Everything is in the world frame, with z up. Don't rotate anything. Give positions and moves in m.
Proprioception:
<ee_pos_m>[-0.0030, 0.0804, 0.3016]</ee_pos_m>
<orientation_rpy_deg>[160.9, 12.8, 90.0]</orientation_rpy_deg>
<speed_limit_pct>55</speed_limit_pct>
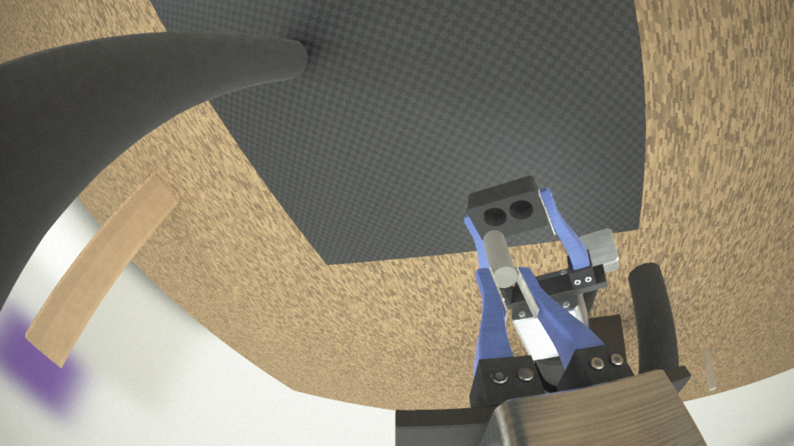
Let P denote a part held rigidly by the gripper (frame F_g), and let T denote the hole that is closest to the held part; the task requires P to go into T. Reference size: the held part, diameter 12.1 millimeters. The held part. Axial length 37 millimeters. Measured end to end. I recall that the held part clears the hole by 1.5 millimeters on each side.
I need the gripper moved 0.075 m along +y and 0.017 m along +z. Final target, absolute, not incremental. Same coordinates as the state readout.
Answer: [-0.0030, 0.1554, 0.3186]
